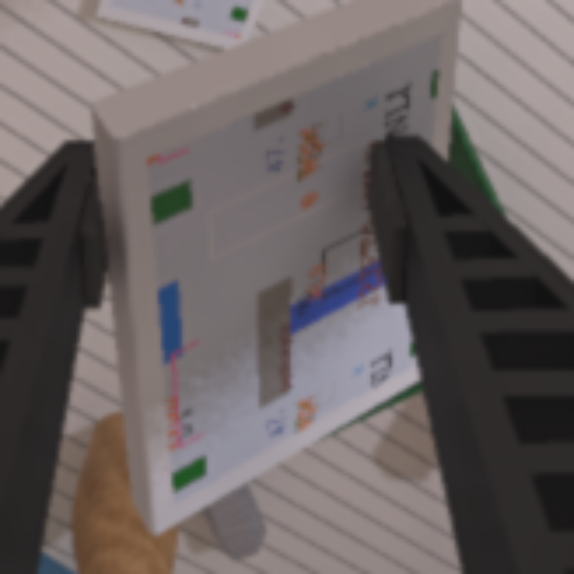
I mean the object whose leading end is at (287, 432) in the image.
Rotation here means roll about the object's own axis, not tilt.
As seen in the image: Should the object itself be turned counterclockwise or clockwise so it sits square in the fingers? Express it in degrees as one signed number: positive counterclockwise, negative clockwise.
-31
